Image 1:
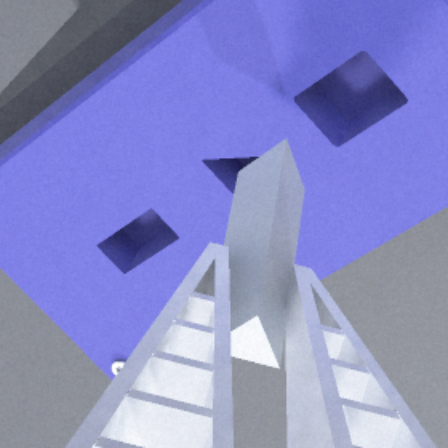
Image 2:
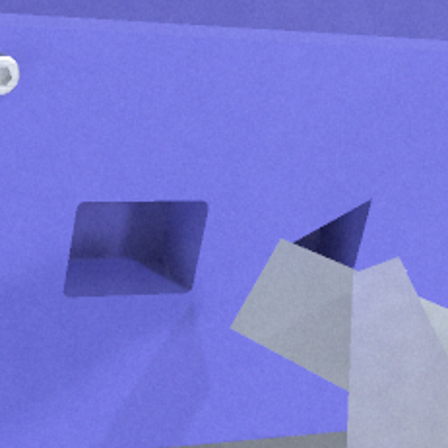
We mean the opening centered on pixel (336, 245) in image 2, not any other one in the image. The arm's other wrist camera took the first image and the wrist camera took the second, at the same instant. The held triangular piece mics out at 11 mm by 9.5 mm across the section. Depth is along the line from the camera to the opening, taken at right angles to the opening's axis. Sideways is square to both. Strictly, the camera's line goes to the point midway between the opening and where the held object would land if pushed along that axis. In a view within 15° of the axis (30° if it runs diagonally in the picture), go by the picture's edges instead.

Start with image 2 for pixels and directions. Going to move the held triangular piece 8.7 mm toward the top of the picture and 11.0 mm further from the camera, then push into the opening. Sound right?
Not yet. Swing the held triangular piece's tail end 10° toward the bottom of the picture and 8° further from the camera, pivoting on its leading end. Turn it 31° clockwise, as seen from its tail end. Then make that move, and slide it straight in.
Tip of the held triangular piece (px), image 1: [276, 166]
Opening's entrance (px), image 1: [237, 175]
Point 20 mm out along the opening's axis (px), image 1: [200, 242]
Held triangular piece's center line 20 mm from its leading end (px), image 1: [261, 258]
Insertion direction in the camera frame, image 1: [0.28, -0.48, 0.83]
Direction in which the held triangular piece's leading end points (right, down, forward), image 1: [0.12, -0.63, 0.77]
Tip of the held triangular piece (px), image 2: [276, 296]
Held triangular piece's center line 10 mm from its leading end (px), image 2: [325, 320]
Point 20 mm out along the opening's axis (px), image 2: [428, 325]
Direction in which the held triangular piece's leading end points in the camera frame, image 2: [-0.51, -0.34, 0.79]
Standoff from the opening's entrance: 10.7 mm
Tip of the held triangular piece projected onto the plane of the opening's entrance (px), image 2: [230, 252]
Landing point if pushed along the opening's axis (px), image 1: [293, 132]
